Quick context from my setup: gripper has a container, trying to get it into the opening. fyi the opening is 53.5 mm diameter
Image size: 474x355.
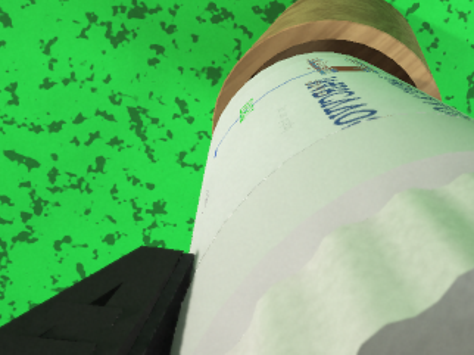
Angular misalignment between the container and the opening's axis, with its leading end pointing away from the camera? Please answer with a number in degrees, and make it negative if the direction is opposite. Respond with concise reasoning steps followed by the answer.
Leading end at (317, 151)
50 mm back along its center line: (368, 252)
If it were straight, that would be at (284, 311)
The difference has a component of 56.3 px towards the camera
At about 5.86 px/mm, that's 56.3 / 5.86 = 9.6 mm
Its rear end leans asin(9.6 / 50) = 11° that way, so its leading end points away from the camera
So: 11
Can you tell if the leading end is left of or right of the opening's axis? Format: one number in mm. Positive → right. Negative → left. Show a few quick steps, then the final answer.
Leading end at (317, 151), opening at (331, 133)
Gap along the axis ≈ 9.0 mm
Pushed straight in, it lands at (321, 135)
Its miss has a component of 9.9 px left
Scale that way ≈ 3.67 px/mm
Offset = 9.9 / 3.67 = 2.7 mm
So: -2.7
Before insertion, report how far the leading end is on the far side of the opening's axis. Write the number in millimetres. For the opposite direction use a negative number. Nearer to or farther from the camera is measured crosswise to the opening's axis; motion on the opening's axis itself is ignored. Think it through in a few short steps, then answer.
Leading end at (317, 151), opening at (331, 133)
Gap along the axis ≈ 9.0 mm
Pushed straight in, it lands at (321, 135)
Its miss has a component of 4.0 px away from the camera
Scale that way ≈ 3.43 px/mm
Offset = 4.0 / 3.43 = 1.2 mm
So: 1.2
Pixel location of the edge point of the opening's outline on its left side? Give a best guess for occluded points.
(232, 119)
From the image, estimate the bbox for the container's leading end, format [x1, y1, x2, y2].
[218, 59, 404, 245]
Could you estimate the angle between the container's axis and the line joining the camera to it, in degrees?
20
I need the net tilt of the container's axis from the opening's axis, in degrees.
17
